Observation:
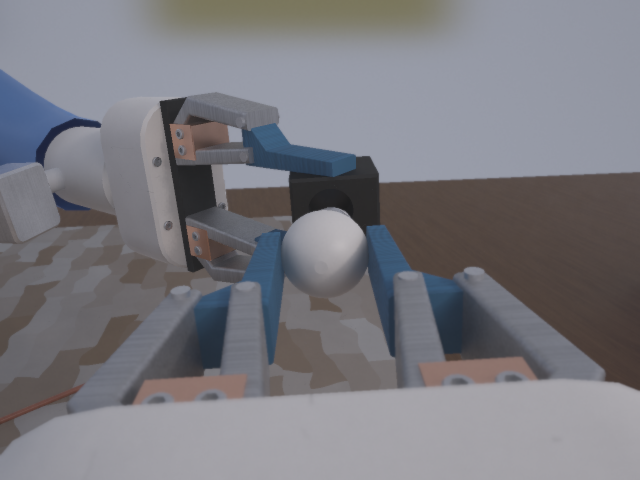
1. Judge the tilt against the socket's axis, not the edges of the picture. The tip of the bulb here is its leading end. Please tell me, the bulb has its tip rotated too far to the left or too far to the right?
Too far to the right.
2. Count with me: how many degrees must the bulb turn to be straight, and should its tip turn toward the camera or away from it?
6 degrees, toward the camera.
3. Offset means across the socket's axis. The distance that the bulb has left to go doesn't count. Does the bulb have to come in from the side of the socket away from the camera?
Yes
